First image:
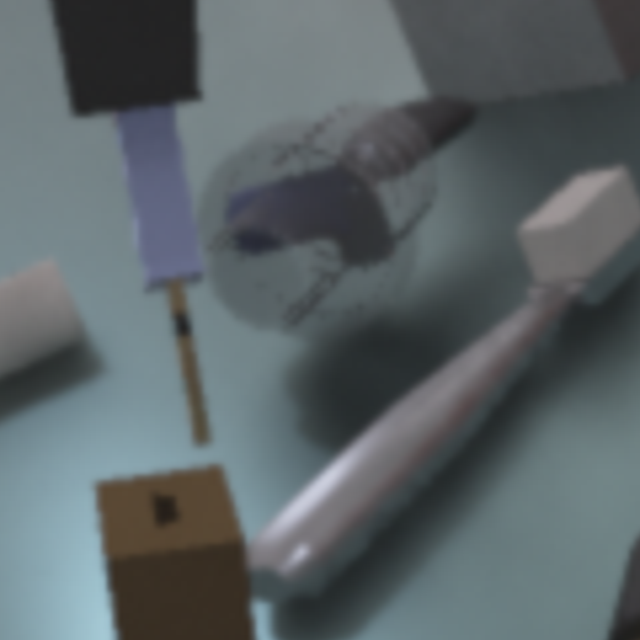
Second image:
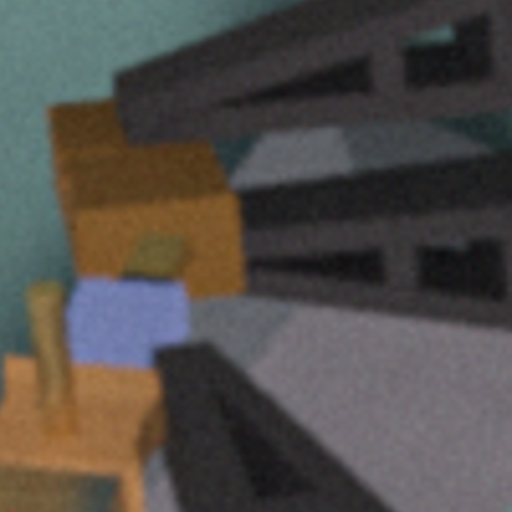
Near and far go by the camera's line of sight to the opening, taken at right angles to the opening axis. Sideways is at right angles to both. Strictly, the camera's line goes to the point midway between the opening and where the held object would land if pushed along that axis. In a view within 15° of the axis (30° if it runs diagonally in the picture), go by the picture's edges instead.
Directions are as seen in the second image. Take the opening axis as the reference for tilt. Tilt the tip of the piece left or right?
Left
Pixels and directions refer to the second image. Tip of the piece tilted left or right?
Right
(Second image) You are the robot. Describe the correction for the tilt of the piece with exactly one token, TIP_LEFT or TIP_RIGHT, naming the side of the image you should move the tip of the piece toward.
TIP_LEFT
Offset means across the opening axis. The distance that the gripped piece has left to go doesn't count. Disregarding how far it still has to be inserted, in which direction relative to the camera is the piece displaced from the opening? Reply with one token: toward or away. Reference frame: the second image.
toward
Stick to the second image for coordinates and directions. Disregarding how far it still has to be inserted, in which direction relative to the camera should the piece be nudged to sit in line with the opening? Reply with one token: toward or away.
away
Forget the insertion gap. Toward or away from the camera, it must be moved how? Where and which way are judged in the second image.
Away from the camera
